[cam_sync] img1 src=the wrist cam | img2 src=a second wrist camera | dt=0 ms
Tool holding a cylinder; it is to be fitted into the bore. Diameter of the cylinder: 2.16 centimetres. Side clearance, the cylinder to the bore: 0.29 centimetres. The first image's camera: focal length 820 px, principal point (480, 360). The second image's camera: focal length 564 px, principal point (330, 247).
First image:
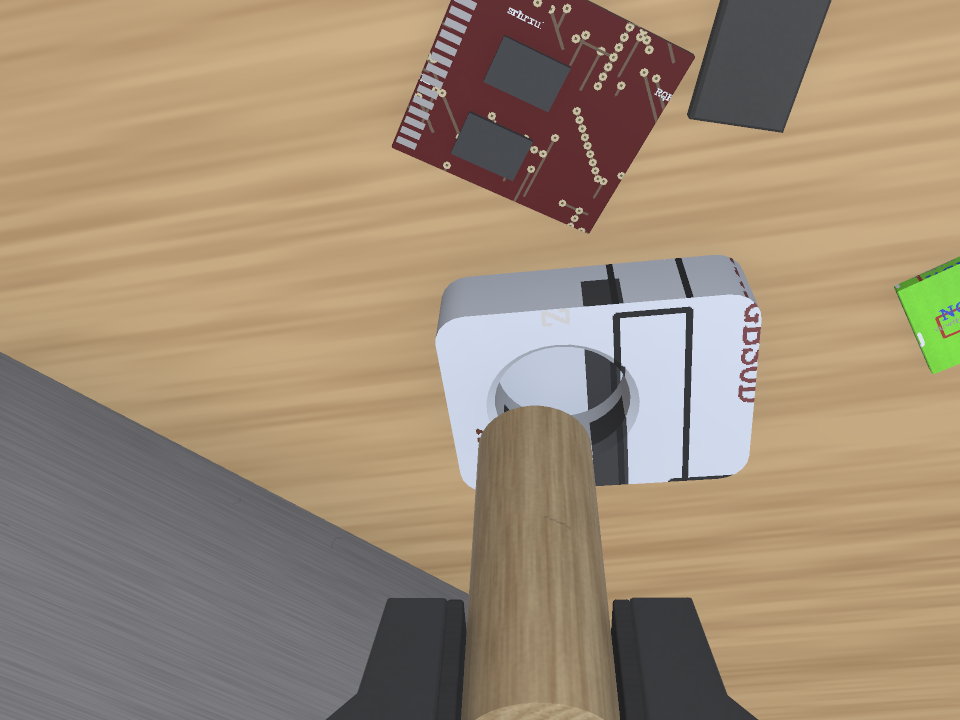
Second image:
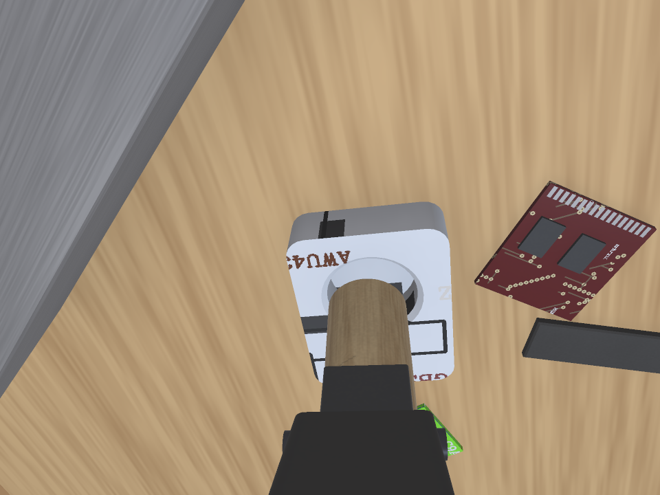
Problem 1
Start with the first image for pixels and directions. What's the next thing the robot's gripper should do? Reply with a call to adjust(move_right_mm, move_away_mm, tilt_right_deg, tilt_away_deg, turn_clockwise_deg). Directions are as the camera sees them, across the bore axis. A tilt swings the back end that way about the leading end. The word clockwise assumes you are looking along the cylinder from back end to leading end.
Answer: adjust(5.8, -1.0, 0, 1, 0)
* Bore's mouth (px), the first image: (562, 406)
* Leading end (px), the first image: (534, 449)
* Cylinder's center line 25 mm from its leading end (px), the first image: (536, 549)
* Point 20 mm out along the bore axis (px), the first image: (567, 477)
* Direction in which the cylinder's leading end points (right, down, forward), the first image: [0.04, -0.58, 0.82]
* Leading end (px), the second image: (367, 309)
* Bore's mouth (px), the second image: (372, 298)
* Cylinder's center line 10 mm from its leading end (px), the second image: (367, 334)
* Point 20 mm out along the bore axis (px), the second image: (372, 346)
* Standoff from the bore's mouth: 11 mm
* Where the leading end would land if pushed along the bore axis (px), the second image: (367, 283)
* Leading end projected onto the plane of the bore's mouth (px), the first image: (533, 411)
